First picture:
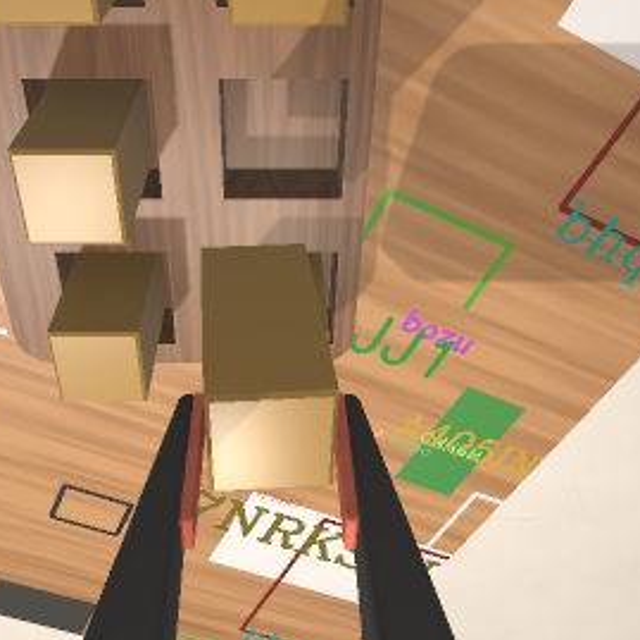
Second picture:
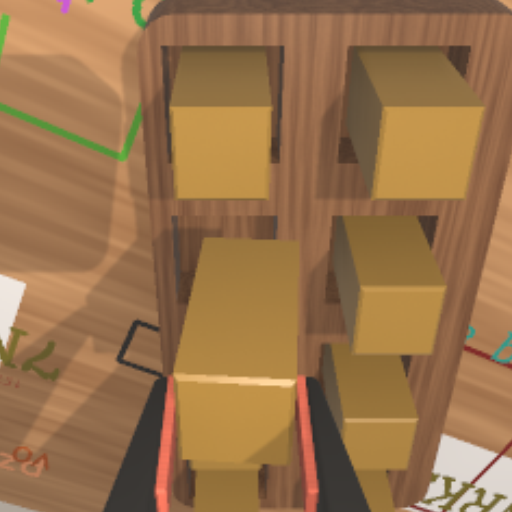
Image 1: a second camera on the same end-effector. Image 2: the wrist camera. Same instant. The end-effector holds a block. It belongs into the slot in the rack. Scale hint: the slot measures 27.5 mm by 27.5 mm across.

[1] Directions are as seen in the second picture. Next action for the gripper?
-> Swing the block's rear end 5° right, pivoting on its tip. Shift the block 6.3 mm left and 16.4 mm to the far side. Then push it straight in.
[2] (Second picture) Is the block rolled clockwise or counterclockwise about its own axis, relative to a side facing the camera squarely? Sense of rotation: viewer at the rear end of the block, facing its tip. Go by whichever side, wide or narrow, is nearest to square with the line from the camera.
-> counterclockwise
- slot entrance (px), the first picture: (283, 141)
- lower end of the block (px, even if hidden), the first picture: (253, 288)
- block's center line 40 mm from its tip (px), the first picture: (269, 422)
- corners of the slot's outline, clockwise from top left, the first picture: (218, 78), (349, 78), (341, 198), (223, 198)
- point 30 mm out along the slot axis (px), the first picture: (285, 203)
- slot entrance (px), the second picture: (225, 261)
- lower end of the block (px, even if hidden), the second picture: (251, 277)
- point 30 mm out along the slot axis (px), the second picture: (223, 327)
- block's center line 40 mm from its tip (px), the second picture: (236, 403)
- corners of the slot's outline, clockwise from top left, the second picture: (171, 215), (277, 215), (274, 303), (176, 303)
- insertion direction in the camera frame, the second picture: [0.00, -0.61, 0.79]
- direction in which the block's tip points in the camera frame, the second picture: [0.08, -0.62, 0.78]
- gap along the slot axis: 34.0 mm
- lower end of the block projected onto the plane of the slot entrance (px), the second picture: (249, 205)
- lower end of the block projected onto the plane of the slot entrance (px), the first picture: (255, 209)
